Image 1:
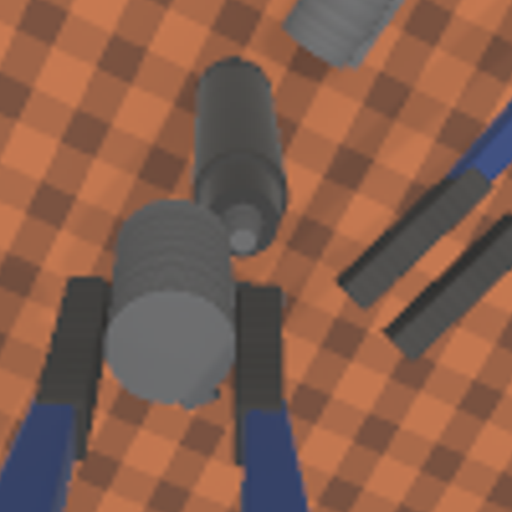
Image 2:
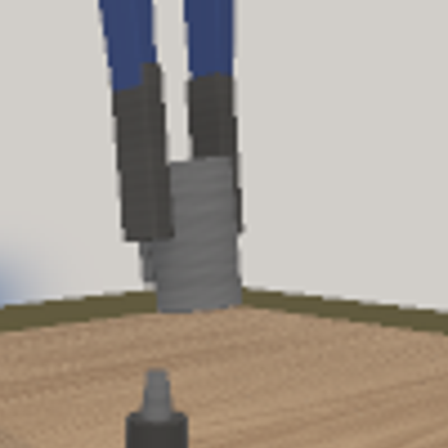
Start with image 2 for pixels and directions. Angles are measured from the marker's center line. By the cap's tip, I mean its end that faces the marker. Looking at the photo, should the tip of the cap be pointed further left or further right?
It should be pointed further left.

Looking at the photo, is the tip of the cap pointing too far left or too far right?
It's pointing too far right.

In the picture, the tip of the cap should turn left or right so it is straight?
left

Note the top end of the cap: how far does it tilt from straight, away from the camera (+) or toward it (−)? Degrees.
3.4°

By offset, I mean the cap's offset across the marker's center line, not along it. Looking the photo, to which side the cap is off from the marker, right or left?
Right

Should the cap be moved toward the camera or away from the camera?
toward the camera

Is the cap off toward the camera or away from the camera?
away from the camera
